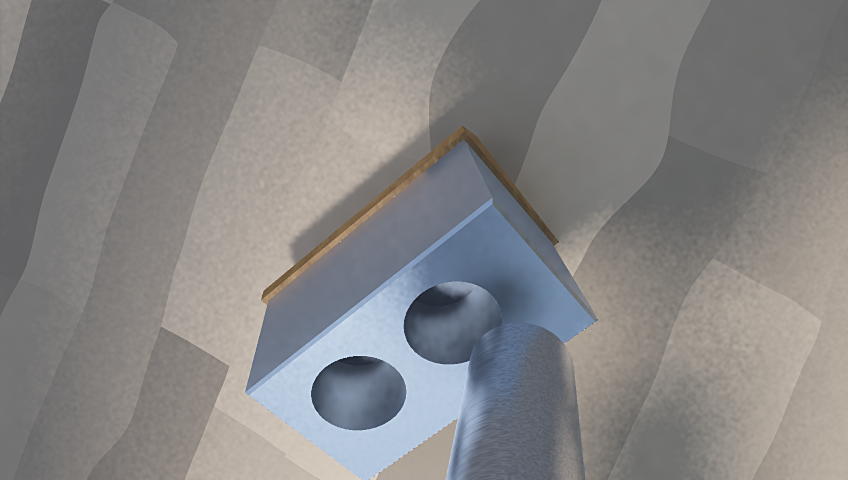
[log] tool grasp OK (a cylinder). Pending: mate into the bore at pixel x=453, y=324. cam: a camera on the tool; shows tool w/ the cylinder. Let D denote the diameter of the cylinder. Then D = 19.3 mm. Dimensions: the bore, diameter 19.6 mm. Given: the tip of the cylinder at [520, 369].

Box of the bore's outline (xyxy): [403, 281, 502, 364]
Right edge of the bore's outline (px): [500, 310]
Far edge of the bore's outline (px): [465, 362]
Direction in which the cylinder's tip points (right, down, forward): [0.17, -0.33, 0.93]
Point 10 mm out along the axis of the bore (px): [460, 355]
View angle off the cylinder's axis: 31°
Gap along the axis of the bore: 10.2 mm
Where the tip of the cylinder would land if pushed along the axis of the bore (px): [509, 337]
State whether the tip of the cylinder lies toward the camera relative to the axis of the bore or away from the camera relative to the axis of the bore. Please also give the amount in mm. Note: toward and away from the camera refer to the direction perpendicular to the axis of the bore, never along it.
Away, 6.8 mm
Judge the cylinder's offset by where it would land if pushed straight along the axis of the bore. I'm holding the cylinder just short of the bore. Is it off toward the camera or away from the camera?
It's off away from the camera.
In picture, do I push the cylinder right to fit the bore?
No
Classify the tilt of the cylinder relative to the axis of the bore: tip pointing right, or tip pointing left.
Right
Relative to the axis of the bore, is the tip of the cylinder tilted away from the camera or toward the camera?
Away
